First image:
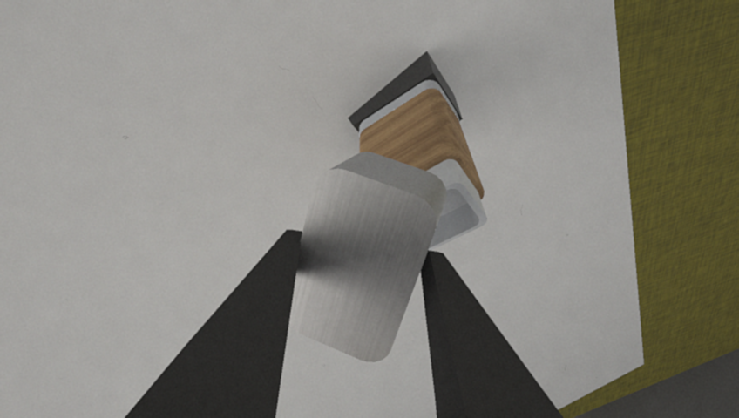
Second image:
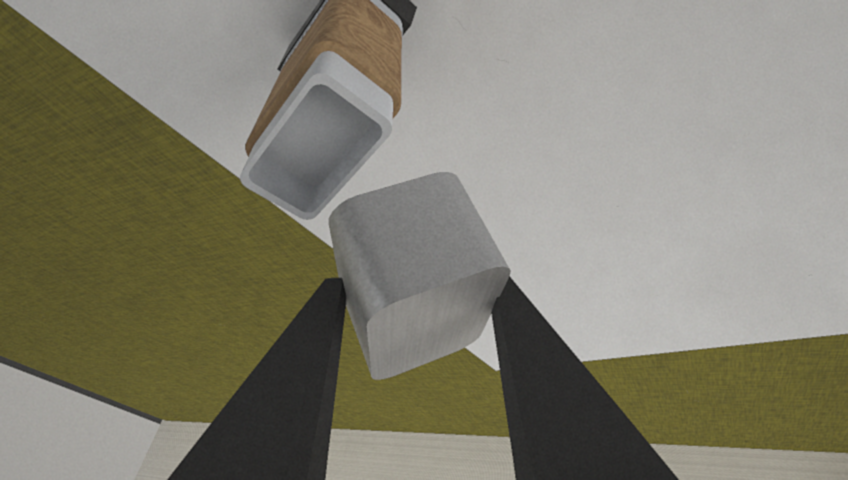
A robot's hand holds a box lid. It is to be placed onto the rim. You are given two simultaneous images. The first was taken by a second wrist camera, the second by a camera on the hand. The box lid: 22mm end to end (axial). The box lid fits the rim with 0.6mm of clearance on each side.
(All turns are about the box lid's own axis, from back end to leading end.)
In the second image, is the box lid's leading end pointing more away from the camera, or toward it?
Away
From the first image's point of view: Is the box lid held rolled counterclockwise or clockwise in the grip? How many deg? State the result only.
4° clockwise
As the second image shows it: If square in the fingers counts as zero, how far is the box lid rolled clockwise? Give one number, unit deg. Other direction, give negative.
4
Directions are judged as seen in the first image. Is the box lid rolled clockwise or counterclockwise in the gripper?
Clockwise
